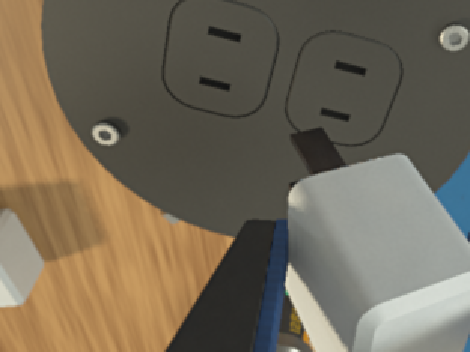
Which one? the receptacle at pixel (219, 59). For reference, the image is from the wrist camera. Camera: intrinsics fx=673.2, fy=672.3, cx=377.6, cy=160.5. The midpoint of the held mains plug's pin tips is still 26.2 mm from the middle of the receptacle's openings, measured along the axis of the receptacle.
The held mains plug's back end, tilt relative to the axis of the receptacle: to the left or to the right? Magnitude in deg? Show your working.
Tip at [304, 157]
30 mm back along its center line: [373, 276]
If it were straight, that would be at [287, 274]
The difference has a component of 87.3 px to the right
At about 6.21 px/mm, that's 87.3 / 6.21 = 14.1 mm
Its back end leans asin(14.1 / 30) = 28° that way, so its tip points to the left
Final answer: right, 28°

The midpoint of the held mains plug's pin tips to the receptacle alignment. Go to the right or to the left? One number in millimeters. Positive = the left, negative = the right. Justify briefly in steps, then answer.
Tip at [304, 157], receptacle at [219, 59]
Gap along the axis ≈ 26.2 mm
Pushed straight in, it lands at [314, 85]
Its miss has a component of 98.3 px to the right
Scale that way ≈ 4.67 px/mm
Offset = 98.3 / 4.67 = 21.0 mm
Final answer: 21.0

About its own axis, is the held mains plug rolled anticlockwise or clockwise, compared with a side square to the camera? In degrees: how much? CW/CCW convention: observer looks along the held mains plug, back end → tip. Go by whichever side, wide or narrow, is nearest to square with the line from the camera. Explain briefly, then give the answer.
Across its tip, its midline runs from [288, 161] to [319, 153]
Square to the camera, that would run from [289, 165] to [318, 148]
So it's rolled about 23° clockwise
Final answer: clockwise, 23°

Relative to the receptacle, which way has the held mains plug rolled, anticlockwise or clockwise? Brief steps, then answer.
Across its tip, its midline runs from [288, 161] to [319, 153]
Matched to the receptacle, that would run from [289, 158] to [318, 155]
So it's rolled about 12° anticlockwise
Final answer: anticlockwise
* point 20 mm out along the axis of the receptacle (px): [200, 110]
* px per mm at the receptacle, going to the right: 4.8
